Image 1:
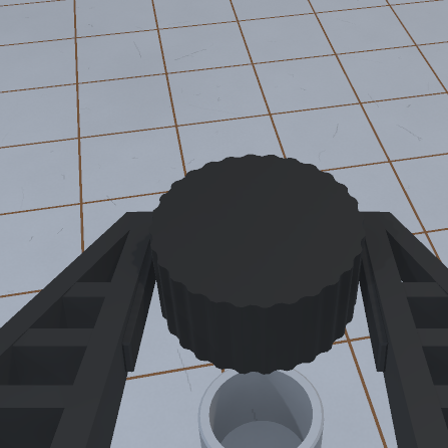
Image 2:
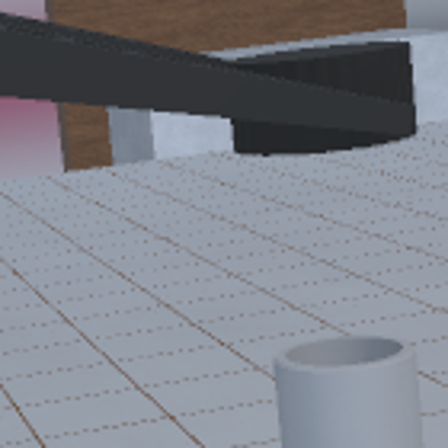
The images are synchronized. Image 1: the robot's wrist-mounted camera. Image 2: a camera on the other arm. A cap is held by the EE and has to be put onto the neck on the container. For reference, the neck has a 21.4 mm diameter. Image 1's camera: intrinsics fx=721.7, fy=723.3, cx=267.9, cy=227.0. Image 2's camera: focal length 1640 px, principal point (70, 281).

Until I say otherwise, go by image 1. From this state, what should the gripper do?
It's lined up and straight, so push it straight on.
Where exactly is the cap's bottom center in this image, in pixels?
(258, 291)
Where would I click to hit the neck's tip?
(260, 412)
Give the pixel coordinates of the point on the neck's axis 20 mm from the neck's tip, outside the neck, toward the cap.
(259, 342)
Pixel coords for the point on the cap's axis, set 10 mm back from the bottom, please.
(257, 241)
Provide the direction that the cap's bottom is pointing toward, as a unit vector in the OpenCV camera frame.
[0.00, 0.70, 0.71]
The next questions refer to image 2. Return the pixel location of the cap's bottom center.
(324, 141)
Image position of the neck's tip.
(343, 351)
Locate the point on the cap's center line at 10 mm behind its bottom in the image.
(318, 74)
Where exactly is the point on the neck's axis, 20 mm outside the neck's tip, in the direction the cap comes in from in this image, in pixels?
(332, 221)
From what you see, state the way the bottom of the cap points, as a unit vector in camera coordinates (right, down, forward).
[0.12, 0.98, 0.18]
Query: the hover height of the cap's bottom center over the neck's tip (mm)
31.9 mm
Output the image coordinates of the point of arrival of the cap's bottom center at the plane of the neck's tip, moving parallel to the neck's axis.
(342, 351)
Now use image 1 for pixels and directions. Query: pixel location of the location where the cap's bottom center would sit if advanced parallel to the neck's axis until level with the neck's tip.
(260, 413)
